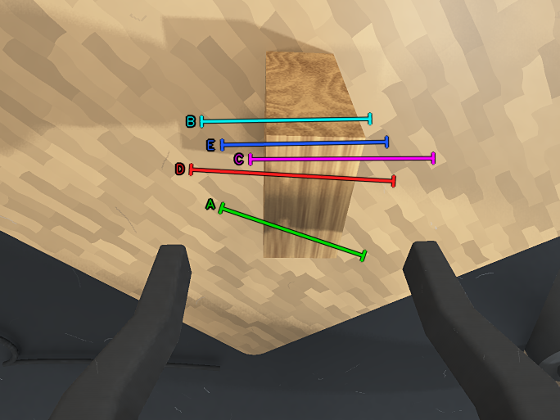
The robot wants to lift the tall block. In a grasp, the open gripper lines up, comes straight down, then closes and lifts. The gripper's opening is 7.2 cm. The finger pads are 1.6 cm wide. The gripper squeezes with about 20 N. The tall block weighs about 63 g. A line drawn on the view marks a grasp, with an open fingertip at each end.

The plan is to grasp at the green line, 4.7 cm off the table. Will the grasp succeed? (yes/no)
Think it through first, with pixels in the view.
Open fingertips: [221, 208] and [363, 255]
Way in: clear.
The fingers overlap it by 1.9 cm from their tips.
They meet a corner or a slope.
That's too steep for friction to hold.
Answer: no
